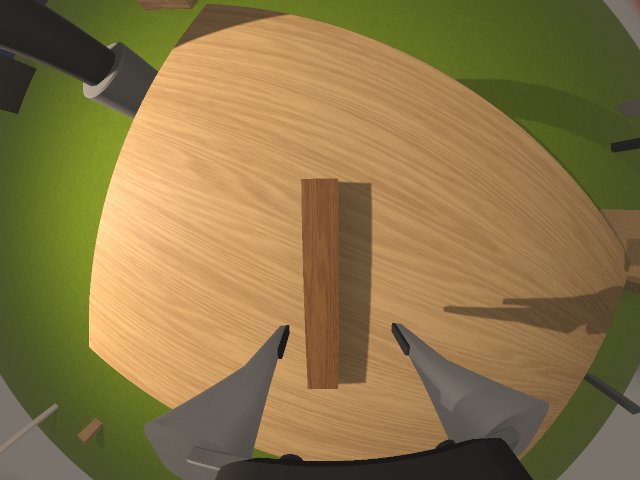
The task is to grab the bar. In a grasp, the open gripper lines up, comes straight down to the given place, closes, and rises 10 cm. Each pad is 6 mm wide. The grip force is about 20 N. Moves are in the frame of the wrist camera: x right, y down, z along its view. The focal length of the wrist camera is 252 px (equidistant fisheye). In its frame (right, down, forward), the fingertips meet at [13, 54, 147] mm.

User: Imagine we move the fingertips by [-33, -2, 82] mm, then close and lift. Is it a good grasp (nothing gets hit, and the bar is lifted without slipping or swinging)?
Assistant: No.

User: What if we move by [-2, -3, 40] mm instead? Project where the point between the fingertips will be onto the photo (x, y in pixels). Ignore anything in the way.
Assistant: [333, 307]

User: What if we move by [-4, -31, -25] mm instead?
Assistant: [337, 287]

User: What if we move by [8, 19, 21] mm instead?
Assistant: [350, 343]

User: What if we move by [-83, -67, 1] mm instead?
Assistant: [209, 219]
